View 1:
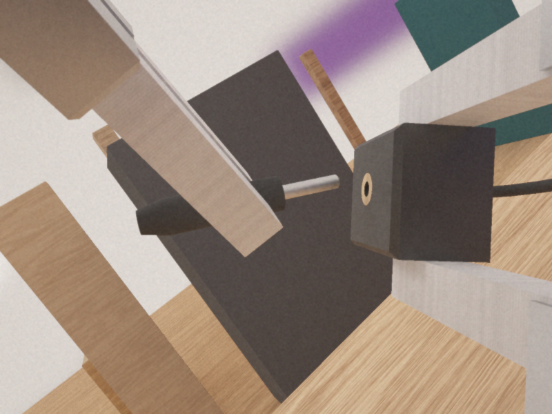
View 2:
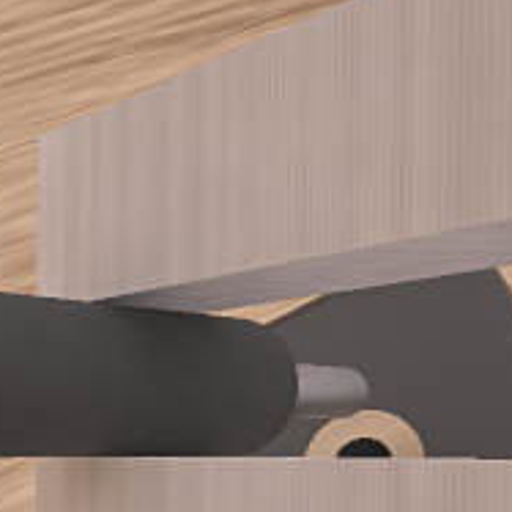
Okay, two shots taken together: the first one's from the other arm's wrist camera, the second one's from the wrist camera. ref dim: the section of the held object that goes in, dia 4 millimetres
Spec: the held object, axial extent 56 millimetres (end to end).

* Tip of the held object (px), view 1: (337, 181)
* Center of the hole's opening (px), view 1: (366, 189)
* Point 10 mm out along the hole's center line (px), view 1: (332, 187)
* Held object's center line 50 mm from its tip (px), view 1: (162, 217)
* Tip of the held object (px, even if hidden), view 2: (345, 393)
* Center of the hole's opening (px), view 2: (362, 464)
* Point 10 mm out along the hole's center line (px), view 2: (325, 430)
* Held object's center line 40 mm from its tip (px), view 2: (52, 378)
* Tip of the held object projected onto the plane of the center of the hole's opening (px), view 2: (373, 420)
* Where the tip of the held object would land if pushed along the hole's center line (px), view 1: (363, 182)
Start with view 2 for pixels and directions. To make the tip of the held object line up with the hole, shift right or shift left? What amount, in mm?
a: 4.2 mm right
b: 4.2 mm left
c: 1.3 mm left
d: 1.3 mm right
c
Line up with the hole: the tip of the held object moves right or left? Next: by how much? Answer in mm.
Left, 1.3 mm
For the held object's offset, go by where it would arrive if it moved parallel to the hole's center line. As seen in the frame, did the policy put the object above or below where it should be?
Above
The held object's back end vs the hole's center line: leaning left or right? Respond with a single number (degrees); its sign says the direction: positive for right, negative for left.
-11
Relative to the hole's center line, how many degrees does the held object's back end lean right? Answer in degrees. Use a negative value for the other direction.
-11
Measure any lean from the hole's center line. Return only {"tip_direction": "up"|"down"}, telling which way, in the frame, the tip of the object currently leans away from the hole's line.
{"tip_direction": "up"}
